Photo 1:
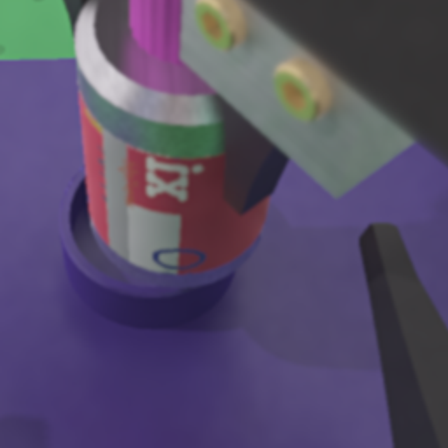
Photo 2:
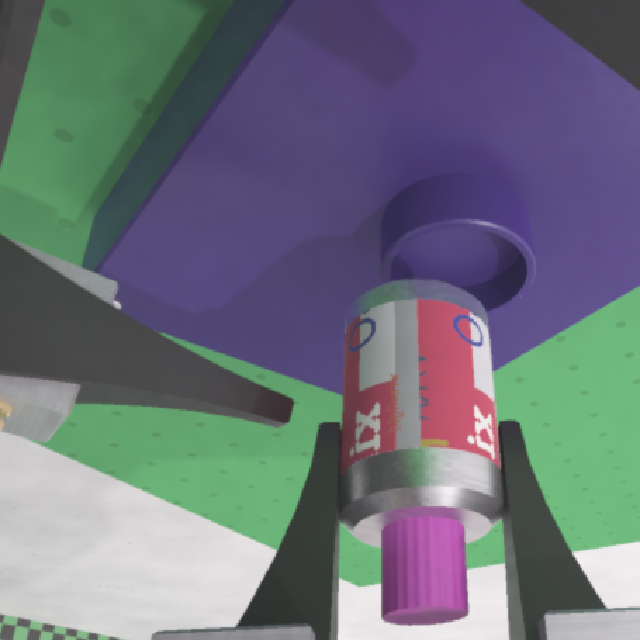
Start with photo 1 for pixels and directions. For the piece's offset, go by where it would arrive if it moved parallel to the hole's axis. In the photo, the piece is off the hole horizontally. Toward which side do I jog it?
The left side
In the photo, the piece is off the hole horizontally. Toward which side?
The right side
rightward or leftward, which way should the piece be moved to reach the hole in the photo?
leftward
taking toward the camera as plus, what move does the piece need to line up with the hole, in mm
-7.0 mm
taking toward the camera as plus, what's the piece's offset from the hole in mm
+7.0 mm
